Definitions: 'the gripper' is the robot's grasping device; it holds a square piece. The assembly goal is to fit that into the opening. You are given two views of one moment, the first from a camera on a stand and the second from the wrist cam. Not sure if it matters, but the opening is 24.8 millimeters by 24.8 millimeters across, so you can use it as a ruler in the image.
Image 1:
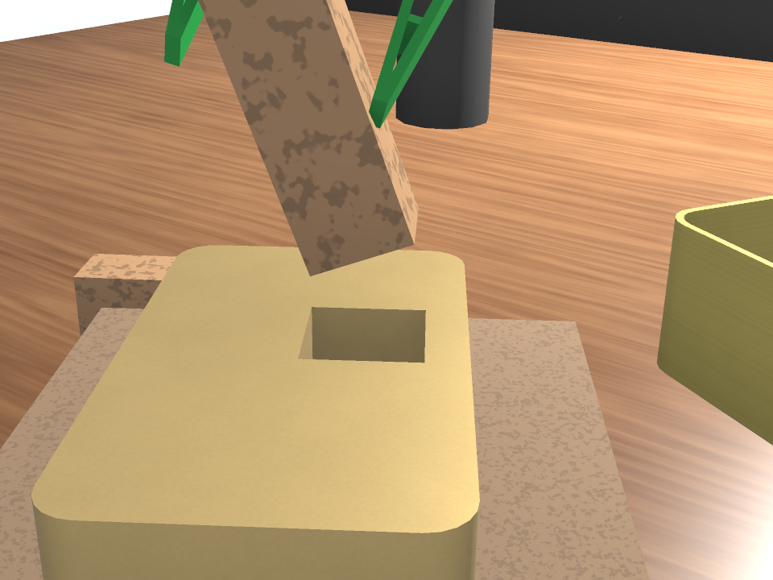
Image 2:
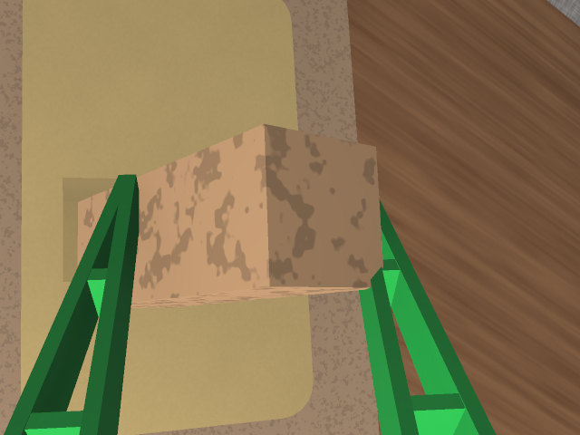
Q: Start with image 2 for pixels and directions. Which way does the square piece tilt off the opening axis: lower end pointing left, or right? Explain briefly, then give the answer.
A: Lower end at (127, 256)
50 mm back along its center line: (269, 223)
If it were straight, that would be at (164, 218)
The difference has a component of 110.0 px right
At about 6.44 px/mm, that's 110.0 / 6.44 = 17.1 mm
Its upper end leans asin(17.1 / 50) = 20° that way, so its lower end points left
=> left
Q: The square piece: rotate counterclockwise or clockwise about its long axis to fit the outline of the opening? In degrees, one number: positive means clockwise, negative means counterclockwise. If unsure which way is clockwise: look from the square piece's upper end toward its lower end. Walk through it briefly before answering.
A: Across its lower end, its midline runs from (127, 308) to (127, 206)
Matched to the opening, that would run from (127, 308) to (126, 206)
So it's rolled about 1° clockwise
=> -1
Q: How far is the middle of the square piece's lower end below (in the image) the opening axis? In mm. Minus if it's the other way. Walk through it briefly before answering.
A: Lower end at (127, 256), opening at (117, 228)
Gap along the axis ≈ 17.0 mm
Pushed straight in, it lands at (119, 264)
Its miss has a component of 35.6 px toward the bottom of the picture
Scale that way ≈ 4.14 px/mm
Offset = 35.6 / 4.14 = 8.6 mm
=> 8.6
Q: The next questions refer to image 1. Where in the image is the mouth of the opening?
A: (365, 333)
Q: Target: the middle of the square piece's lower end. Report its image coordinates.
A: (366, 241)
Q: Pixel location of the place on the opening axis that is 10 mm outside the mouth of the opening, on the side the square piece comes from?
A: (365, 288)
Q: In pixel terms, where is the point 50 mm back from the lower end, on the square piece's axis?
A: (277, 6)
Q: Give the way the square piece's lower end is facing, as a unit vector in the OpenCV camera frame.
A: [0.33, 0.88, 0.35]
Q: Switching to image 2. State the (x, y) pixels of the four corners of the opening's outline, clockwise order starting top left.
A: (62, 177), (167, 179), (170, 278), (63, 281)
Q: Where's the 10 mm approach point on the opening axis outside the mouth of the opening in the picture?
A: (121, 222)
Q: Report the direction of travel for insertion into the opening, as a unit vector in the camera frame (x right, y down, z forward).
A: [-0.33, 0.16, 0.93]
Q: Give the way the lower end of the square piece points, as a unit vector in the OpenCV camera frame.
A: [-0.64, 0.15, 0.76]
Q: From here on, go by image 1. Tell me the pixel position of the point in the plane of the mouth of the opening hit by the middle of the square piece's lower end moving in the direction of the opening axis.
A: (365, 315)
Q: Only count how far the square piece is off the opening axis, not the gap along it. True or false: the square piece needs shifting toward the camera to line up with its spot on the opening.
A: True
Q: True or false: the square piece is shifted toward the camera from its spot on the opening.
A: False
